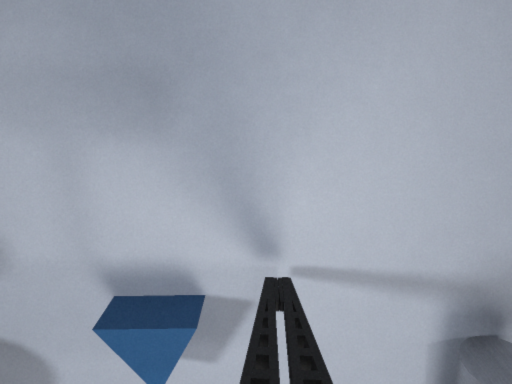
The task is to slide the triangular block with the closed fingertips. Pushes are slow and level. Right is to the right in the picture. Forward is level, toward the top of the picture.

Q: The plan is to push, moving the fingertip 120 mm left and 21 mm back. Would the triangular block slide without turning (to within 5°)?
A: Yes
